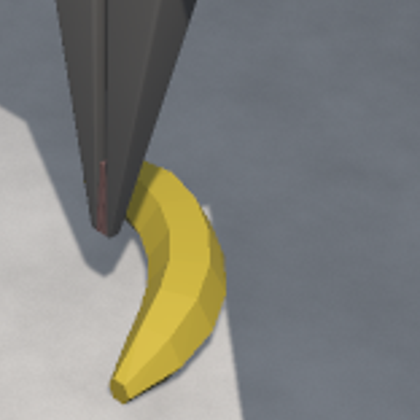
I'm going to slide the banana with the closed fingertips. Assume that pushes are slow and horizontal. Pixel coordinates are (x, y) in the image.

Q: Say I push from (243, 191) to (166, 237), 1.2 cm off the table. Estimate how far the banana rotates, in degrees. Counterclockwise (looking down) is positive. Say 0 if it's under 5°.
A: 11
